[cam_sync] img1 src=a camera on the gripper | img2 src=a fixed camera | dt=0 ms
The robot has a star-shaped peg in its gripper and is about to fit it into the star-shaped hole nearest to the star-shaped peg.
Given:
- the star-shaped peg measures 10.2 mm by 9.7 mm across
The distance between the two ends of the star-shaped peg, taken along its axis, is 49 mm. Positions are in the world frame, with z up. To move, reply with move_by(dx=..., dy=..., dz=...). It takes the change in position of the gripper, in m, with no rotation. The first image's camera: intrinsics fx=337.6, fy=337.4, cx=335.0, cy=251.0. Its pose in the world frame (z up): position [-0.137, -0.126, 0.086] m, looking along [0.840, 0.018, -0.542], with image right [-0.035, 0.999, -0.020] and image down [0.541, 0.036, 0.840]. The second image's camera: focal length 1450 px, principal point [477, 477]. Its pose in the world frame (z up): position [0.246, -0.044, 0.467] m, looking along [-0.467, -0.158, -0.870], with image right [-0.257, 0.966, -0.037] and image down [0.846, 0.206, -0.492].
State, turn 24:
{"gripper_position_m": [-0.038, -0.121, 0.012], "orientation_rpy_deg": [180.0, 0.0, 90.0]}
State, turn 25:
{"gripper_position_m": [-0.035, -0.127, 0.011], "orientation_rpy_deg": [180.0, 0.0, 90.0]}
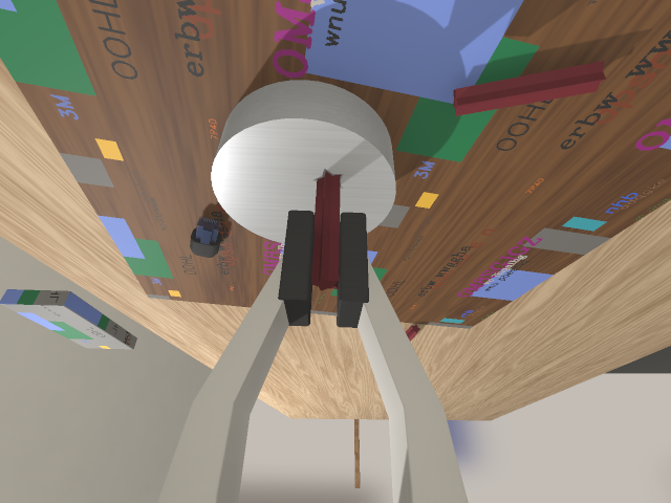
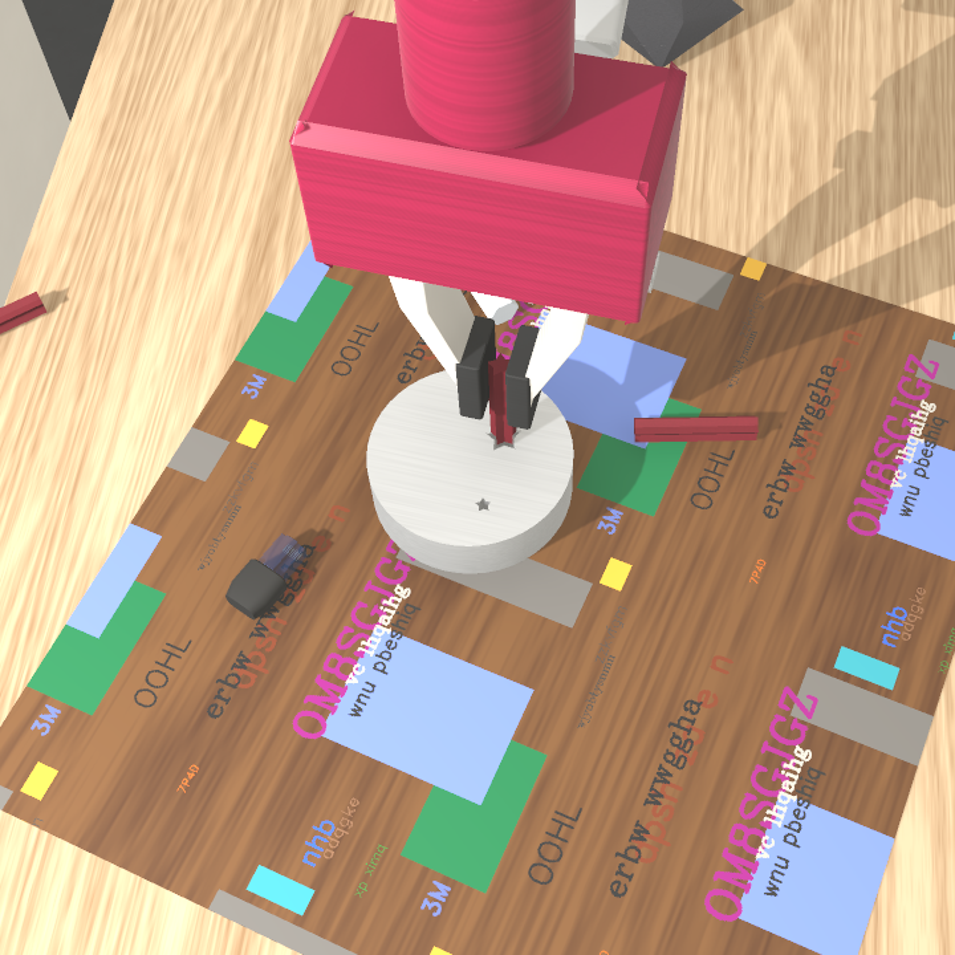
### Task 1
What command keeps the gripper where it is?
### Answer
move_by(dx=0.000, dy=0.000, dz=0.000)
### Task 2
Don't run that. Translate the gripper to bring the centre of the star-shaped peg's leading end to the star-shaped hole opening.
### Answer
move_by(dx=0.001, dy=0.000, dz=0.000)
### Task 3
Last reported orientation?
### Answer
[180.0, 0.0, 90.0]
